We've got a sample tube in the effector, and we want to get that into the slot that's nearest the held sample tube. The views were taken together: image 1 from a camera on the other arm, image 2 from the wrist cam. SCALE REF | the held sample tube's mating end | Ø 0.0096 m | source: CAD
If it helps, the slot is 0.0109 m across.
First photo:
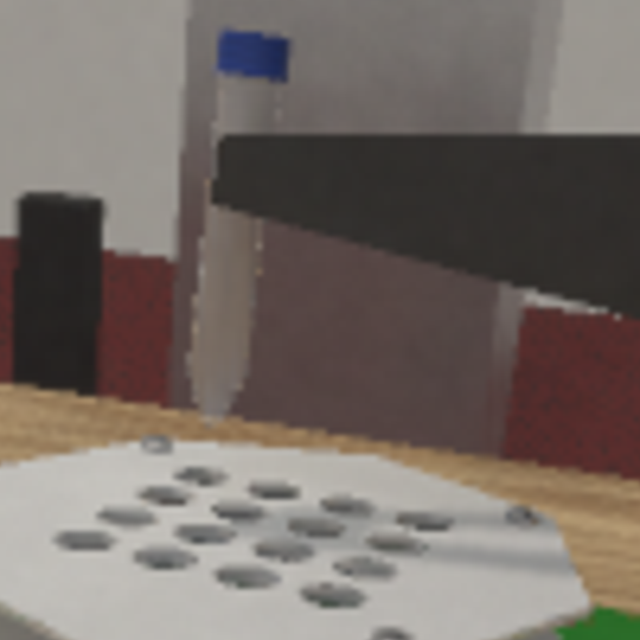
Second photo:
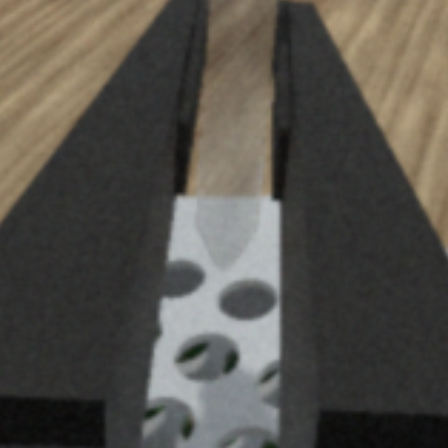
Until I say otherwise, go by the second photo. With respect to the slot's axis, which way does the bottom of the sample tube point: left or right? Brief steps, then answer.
Bottom at [223, 266]
30 mm back along its center line: [235, 105]
If it were straight, that would be at [212, 99]
The difference has a component of 22.1 px right
At about 6.89 px/mm, that's 22.1 / 6.89 = 3.2 mm
Its tail end leans asin(3.2 / 30) = 6° that way, so its bottom points left
Answer: Left
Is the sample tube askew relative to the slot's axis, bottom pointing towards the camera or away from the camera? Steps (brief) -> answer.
Bottom at [223, 266]
30 mm back along its center line: [235, 105]
If it were straight, that would be at [212, 99]
The difference has a component of 6.6 px towards the camera
At about 3.27 px/mm, that's 6.6 / 3.27 = 2.0 mm
Its tail end leans asin(2.0 / 30) = 4° that way, so its bottom points away from the camera
Answer: Away
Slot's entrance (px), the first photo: [204, 533]
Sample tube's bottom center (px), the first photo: [211, 424]
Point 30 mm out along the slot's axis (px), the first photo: [214, 360]
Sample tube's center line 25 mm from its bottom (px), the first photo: [228, 273]
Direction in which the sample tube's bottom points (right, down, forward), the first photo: [-0.12, 0.94, 0.31]
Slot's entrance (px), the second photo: [207, 356]
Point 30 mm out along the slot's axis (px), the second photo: [195, 204]
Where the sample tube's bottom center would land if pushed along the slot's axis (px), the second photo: [229, 355]
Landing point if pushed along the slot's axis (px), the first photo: [204, 526]
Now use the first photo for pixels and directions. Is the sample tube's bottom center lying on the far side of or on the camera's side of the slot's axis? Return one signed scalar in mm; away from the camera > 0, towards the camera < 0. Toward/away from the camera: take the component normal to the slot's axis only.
3.7
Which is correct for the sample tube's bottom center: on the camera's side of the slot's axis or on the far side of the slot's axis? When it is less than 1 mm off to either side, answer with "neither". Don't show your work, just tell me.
Far side
